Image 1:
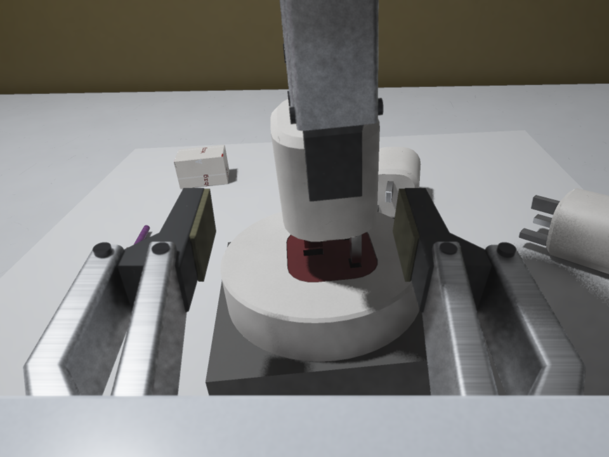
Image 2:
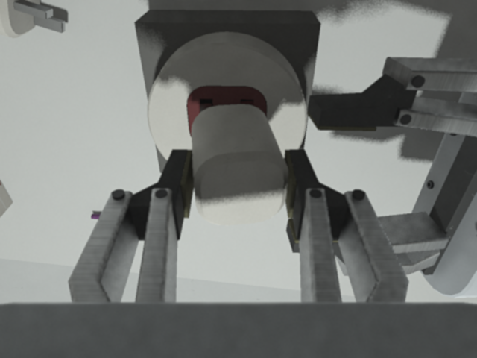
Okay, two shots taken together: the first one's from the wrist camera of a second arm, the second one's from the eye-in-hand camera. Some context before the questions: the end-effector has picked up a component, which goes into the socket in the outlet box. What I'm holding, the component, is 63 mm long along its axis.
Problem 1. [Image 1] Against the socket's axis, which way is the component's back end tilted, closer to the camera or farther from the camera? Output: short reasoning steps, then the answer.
Tip at (330, 243)
20 mm back along its center line: (328, 207)
If it were straight, that would be at (328, 203)
The difference has a component of 3.7 px closer to the camera
At about 1.14 px/mm, that's 3.7 / 1.14 = 3.2 mm
Its back end leans asin(3.2 / 20) = 9° that way, so its tip points farther from the camera
=> closer
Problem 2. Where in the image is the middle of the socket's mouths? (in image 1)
(330, 250)
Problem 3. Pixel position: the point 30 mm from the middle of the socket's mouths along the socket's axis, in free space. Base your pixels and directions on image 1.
(326, 190)
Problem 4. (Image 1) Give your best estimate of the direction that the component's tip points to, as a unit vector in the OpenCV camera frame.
[0.08, 0.76, 0.65]
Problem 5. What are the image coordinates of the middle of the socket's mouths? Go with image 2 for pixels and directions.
(227, 119)
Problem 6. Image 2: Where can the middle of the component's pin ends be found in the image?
(226, 121)
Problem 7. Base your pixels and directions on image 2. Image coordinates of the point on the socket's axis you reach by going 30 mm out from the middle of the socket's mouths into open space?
(223, 147)
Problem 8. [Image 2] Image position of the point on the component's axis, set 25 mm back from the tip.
(231, 145)
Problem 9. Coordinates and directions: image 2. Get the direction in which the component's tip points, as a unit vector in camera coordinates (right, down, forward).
[-0.13, -0.60, 0.79]
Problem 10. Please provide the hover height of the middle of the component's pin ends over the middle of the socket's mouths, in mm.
3.7
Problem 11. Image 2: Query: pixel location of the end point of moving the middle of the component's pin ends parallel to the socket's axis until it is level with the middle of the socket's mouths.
(226, 118)
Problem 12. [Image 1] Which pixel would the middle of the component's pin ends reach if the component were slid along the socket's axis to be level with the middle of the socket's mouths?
(330, 250)
